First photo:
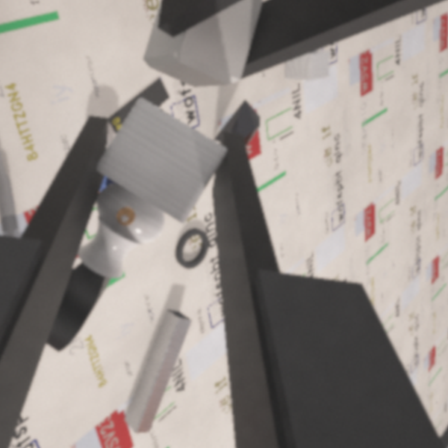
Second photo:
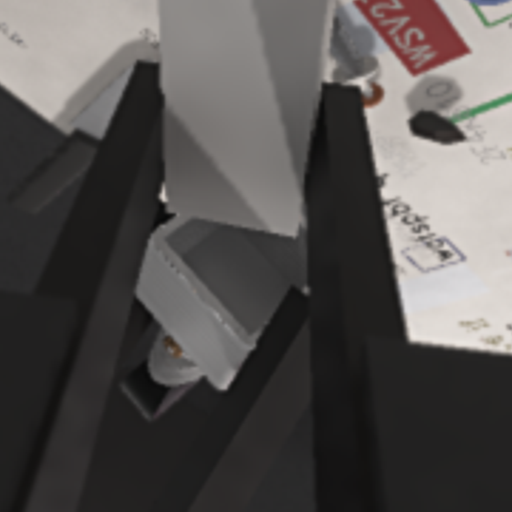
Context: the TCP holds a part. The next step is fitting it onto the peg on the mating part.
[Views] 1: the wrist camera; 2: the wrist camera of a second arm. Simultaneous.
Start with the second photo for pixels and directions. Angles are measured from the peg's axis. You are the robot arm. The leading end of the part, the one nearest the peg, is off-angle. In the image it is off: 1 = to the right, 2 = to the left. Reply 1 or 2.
1
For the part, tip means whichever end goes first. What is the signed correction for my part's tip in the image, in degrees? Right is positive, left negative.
-12°
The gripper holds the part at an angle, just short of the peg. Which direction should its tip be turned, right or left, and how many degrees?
Left, 12 degrees
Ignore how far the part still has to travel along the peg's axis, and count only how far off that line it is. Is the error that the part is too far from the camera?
No
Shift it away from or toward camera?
Away
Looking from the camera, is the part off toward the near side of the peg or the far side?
Near side
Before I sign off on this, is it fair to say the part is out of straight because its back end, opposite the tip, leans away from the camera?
Yes
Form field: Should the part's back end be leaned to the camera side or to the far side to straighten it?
The back end should be leaned 9° to the camera side.
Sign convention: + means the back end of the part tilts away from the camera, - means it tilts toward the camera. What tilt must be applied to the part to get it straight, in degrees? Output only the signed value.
-9
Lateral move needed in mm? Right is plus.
-1.9 mm
